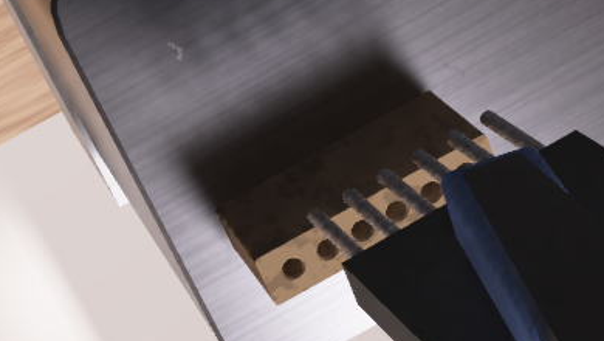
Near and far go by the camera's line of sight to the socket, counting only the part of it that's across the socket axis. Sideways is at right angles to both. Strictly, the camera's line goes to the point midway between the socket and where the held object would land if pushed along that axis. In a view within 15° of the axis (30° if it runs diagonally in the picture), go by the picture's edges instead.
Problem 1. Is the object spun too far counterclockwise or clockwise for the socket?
Clockwise
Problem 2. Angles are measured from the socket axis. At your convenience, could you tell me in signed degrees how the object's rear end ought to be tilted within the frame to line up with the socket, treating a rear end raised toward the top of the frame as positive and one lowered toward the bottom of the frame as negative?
-3.6°
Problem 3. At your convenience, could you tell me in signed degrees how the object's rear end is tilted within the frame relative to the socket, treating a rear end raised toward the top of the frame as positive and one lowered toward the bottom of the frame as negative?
+3.6°
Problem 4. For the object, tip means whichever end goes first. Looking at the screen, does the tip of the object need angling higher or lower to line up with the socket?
Higher
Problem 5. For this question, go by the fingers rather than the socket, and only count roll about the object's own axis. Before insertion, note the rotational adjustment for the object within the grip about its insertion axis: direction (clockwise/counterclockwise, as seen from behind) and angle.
Clockwise, 1.5°
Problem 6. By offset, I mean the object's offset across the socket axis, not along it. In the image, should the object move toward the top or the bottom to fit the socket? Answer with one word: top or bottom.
bottom
